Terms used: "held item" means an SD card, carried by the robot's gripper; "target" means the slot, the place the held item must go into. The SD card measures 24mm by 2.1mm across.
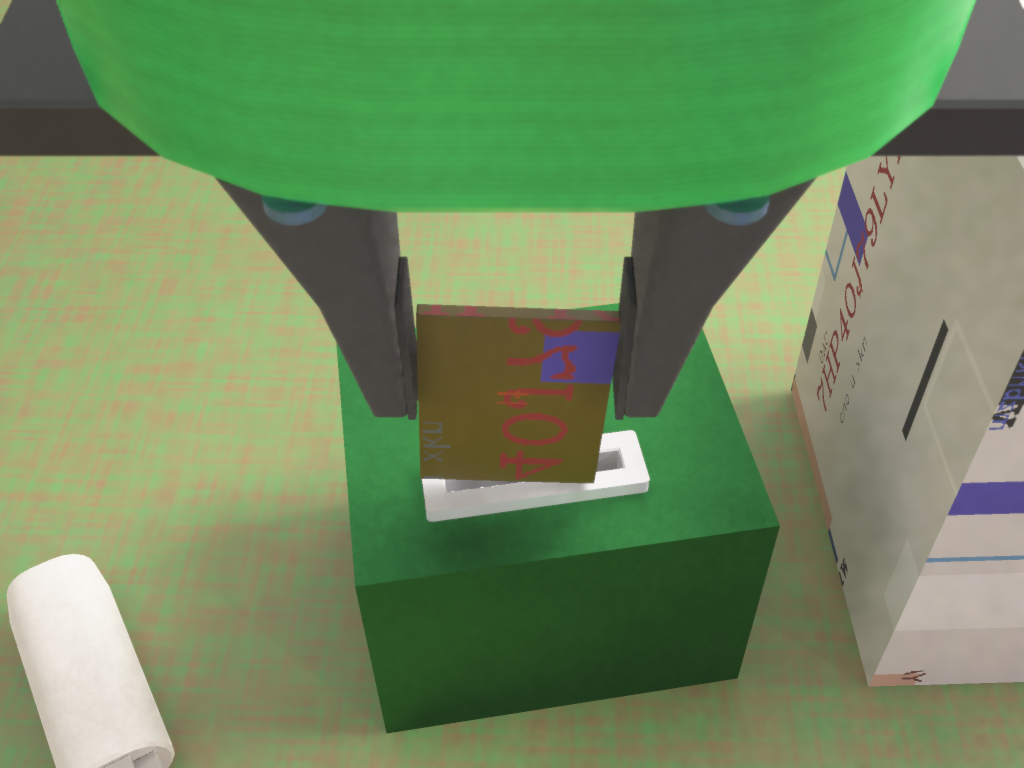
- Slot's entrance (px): (533, 469)
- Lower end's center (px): (507, 475)
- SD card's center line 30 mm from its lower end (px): (518, 324)
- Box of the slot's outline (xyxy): [443, 448, 623, 491]
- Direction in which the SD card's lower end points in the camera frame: [-0.05, 0.66, 0.75]
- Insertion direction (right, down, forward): [0.01, 0.68, 0.74]
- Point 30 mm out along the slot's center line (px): (533, 316)
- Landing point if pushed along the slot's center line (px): (507, 484)
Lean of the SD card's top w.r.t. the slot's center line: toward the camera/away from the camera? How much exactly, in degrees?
Toward, 1 degree
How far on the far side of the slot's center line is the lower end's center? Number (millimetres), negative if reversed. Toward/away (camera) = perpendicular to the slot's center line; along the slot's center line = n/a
-2.6
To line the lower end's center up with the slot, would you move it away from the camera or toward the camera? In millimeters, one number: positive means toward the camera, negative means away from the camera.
-2.6
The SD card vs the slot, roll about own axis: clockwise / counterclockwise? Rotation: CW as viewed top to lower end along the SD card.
Clockwise
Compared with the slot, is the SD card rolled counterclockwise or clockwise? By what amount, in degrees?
Clockwise, 9 degrees
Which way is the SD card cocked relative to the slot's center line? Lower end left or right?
Left
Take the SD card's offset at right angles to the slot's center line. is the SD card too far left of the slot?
yes
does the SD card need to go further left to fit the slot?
no
